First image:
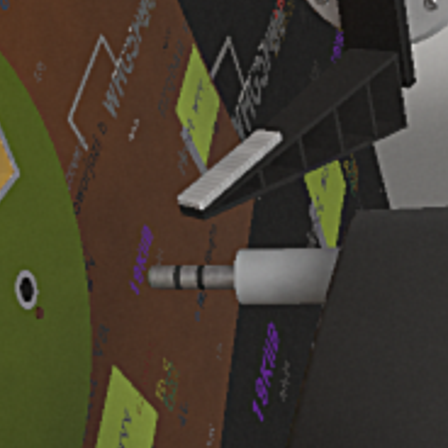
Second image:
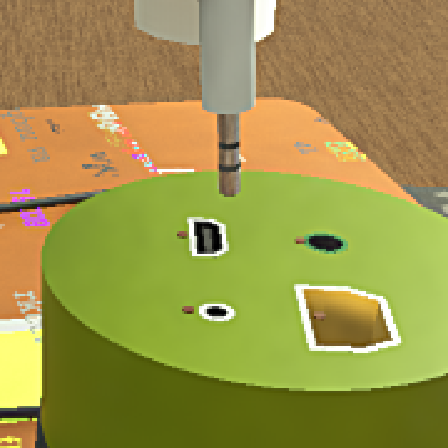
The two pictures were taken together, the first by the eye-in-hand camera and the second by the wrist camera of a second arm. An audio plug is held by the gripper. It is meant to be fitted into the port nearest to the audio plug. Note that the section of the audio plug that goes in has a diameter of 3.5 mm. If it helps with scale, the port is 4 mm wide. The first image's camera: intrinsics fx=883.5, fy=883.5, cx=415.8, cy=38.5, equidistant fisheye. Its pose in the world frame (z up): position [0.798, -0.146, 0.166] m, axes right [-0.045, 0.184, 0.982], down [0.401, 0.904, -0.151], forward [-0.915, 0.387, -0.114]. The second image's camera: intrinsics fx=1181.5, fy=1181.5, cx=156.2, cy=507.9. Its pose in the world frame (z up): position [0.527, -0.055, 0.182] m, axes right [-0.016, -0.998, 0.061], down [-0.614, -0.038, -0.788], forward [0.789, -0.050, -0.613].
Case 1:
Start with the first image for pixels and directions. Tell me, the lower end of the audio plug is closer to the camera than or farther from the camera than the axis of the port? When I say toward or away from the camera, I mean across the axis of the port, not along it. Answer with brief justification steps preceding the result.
The first image: tip at [150, 277], port at [26, 289]
The second image: tip at [229, 193], port at [216, 312]
Let g be the gap along the axis, d the offset away from the first image's camera, and s the offset downward in the first image
s ≈ -0.8 mm
In the first image it looks 18.5 mm out along the axis: 0.83 g + 0.55 d = 18.5
In the second image it looks 18.3 mm out along the axis: 0.88 g - 0.4 d + 0.24 s = 18.3
Solving: g = 21.5 mm, d = 1.1 mm
So: farther
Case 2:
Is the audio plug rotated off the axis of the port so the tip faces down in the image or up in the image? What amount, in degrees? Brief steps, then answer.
Tip at [150, 277]
20 mm back along its center line: [282, 276]
If it were straight, that would be at [278, 266]
The difference has a component of 10.3 px down in the image
At about 7.01 px/mm, that's 10.3 / 7.01 = 1.5 mm
Its rear end leans asin(1.5 / 20) = 4° that way, so its tip points up in the image
So: up, 4 deg
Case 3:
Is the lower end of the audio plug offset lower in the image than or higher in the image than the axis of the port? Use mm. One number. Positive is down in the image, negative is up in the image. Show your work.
Tip at [150, 277], port at [26, 289]
Gap along the axis ≈ 21.5 mm
Pushed straight in, it lands at [29, 284]
Its miss has a component of 5.1 px up in the image
Scale that way ≈ 6.39 px/mm
Offset = 5.1 / 6.39 = 0.8 mm
So: -0.8
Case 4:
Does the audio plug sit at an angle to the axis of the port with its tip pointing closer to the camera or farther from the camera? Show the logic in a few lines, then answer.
If it were straight, the audio plug would be seen about 64° from end-on
It's seen about 70° from end-on
Its rear end leans 70 - 64 = 6° farther from the camera, so its tip points closer to the camera
So: closer
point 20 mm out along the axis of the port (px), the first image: [138, 283]
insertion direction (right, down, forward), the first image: [-0.98, 0.15, 0.11]
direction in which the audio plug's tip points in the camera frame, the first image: [-1.00, 0.06, 0.04]
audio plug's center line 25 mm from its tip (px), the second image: [227, 27]
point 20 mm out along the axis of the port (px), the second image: [228, 198]
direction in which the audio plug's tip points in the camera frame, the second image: [0.05, 0.77, 0.64]
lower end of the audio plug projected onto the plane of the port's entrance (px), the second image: [217, 315]
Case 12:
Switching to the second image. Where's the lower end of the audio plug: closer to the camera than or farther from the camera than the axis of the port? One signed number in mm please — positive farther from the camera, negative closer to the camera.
-1.3
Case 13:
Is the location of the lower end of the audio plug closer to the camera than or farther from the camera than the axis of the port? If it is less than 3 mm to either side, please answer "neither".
neither
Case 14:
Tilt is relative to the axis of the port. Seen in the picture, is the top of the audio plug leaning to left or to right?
left
